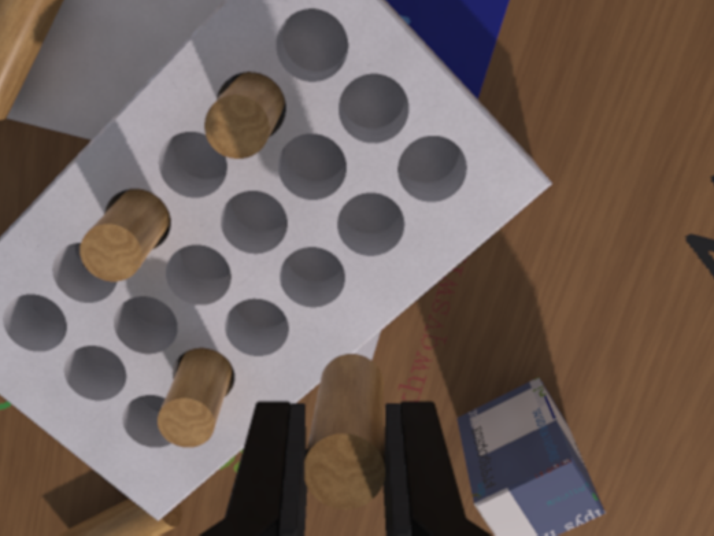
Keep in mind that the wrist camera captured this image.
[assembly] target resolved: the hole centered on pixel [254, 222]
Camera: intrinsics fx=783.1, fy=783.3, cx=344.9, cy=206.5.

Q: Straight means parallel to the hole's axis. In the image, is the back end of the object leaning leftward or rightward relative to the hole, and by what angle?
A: Leftward, 3°

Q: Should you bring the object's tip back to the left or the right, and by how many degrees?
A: The left, 3°

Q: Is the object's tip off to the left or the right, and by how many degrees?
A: The right, 3°

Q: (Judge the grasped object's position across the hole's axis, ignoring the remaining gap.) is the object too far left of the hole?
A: no

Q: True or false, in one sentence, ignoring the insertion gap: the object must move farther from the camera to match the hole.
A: False, it must not move farther from the camera.

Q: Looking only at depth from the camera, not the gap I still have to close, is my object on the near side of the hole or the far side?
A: It's on the far side.

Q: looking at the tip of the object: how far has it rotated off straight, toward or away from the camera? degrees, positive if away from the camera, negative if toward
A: +9°
